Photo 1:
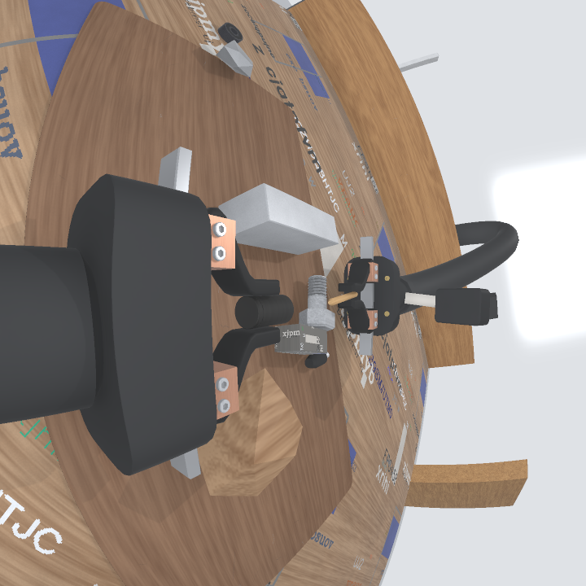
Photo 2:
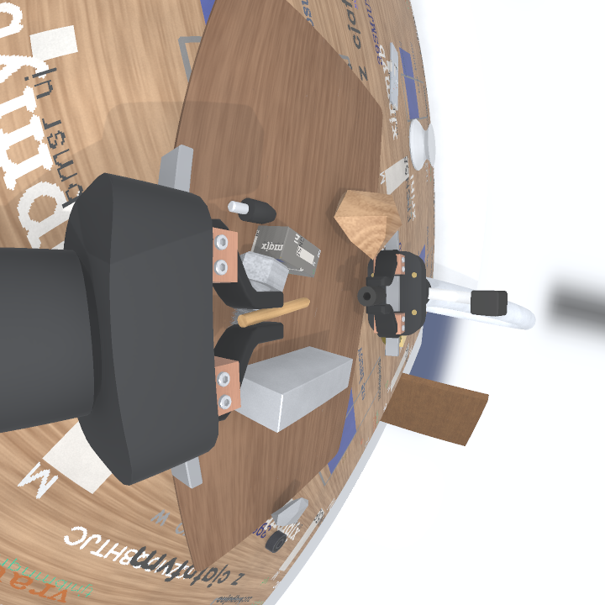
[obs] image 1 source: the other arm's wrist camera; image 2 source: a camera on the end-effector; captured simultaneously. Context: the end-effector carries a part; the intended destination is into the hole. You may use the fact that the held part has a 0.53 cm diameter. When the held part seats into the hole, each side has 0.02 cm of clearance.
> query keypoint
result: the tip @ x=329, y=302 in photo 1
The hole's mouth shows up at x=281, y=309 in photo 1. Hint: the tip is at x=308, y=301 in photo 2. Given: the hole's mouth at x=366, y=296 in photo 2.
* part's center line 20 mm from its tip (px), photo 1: x=340, y=298
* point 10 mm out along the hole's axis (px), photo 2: x=361, y=296
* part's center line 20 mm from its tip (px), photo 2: x=286, y=307
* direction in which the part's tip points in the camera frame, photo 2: [0.54, -0.16, 0.82]
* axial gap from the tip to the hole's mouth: 68.0 mm
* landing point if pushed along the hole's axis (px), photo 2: x=357, y=296
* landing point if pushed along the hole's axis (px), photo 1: x=270, y=308
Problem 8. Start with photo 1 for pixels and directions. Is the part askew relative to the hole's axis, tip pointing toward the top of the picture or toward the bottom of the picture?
down
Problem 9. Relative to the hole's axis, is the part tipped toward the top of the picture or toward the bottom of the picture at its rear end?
up
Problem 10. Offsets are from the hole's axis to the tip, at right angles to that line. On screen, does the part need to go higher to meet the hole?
No
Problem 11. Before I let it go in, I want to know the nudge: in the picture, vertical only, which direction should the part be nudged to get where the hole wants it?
Down
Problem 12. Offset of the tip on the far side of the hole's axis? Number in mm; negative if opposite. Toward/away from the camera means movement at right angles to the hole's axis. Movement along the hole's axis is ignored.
7.4
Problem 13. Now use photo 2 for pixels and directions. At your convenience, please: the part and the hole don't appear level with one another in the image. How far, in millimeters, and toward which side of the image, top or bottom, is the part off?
Toward the top, 0.8 mm
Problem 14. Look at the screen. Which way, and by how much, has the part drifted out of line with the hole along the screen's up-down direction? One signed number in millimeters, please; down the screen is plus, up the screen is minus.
-0.8 mm
